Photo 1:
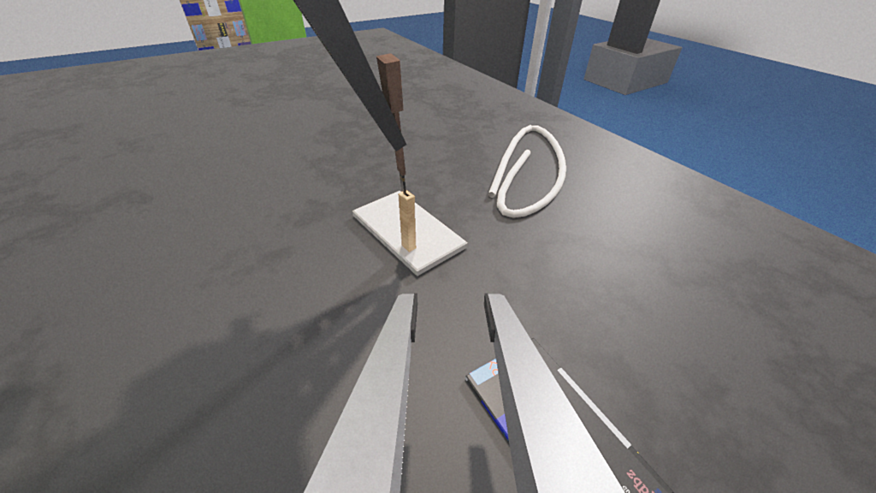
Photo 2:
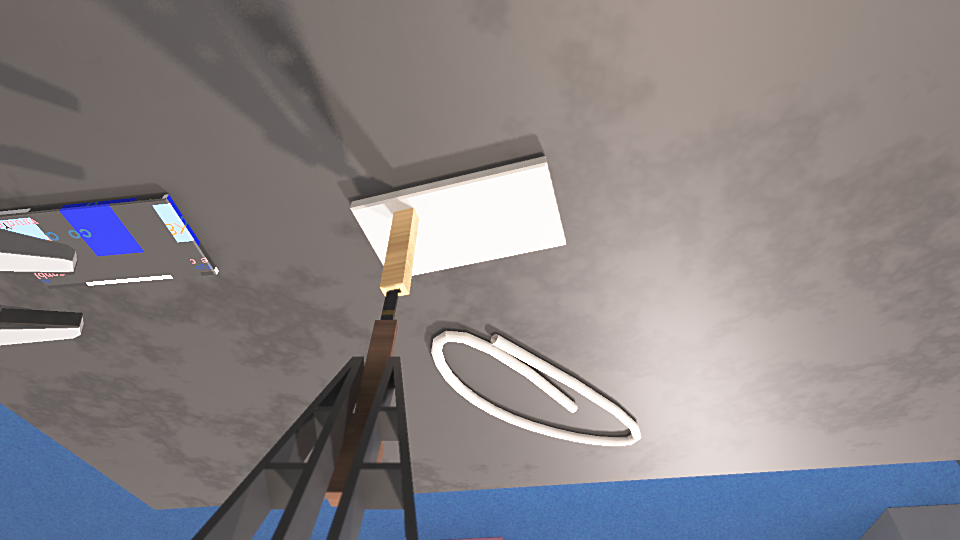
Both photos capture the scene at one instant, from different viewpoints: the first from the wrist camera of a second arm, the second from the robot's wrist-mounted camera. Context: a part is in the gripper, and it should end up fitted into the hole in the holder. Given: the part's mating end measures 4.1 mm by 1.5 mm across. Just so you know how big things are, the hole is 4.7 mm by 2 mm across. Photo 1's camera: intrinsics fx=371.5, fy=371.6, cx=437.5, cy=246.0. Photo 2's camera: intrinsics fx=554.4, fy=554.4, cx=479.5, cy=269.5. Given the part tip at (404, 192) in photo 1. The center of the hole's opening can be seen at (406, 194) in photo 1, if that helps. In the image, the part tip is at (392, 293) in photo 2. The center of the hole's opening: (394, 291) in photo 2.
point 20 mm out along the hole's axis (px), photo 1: (404, 163)
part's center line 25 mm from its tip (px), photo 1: (399, 153)
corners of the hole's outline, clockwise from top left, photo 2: (386, 290), (399, 288), (401, 292), (389, 294)
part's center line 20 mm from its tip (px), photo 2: (383, 337)
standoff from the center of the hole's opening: 2.0 mm
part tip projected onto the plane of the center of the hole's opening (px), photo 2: (393, 288)
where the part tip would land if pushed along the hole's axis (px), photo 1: (404, 195)
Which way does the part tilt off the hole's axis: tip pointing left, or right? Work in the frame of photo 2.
right
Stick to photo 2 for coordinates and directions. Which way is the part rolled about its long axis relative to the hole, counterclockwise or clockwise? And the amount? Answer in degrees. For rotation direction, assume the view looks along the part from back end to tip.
Hard to tell from this view: probably between 21° clockwise and 9° counterclockwise. I'd look again from closer, or from another side.
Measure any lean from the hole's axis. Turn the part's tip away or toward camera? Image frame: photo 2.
toward
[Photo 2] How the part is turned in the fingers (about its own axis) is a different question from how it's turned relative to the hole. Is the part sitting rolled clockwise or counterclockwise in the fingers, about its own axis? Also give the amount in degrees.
Hard to tell from this view: somewhere between 17° clockwise and 13° counterclockwise. A closer look or another angle would help.
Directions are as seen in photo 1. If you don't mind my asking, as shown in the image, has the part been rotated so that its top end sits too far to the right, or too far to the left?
Its top end sits 3° too far to the left.
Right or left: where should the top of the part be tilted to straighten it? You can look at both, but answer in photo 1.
right
